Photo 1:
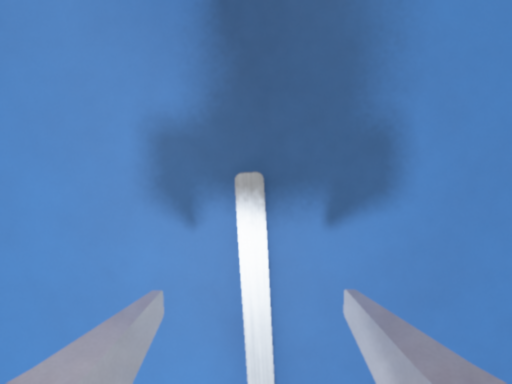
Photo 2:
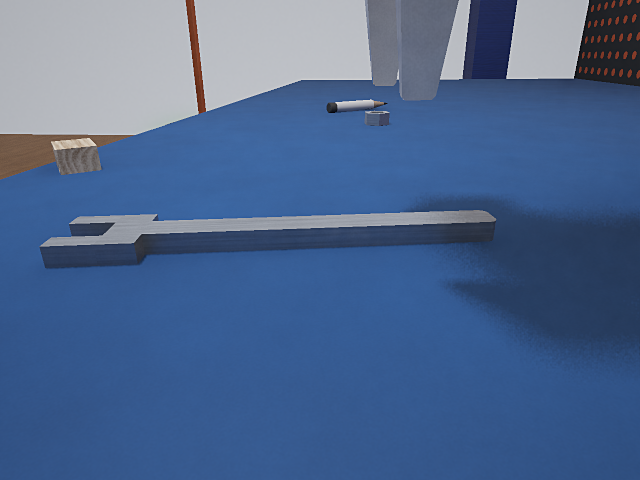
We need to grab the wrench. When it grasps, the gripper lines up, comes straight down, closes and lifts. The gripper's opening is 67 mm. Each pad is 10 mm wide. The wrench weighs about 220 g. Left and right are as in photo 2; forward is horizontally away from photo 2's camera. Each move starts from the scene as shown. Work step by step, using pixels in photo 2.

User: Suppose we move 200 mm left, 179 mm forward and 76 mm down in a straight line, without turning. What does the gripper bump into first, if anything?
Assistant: Path of the gripper's tip: [397, 91] to [115, 174]
Height above the table: 61 mm to -15 mm
After 225 mm, a finger hits the table at [164, 156].
Answer: The table

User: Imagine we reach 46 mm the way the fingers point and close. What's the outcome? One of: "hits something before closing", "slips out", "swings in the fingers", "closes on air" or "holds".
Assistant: Open fingertips: [380, 183] and [406, 234]
Their height above the table: 15 mm
Way in: clear.
Between the pads: nothing. They close 6 mm short of it.
Answer: closes on air
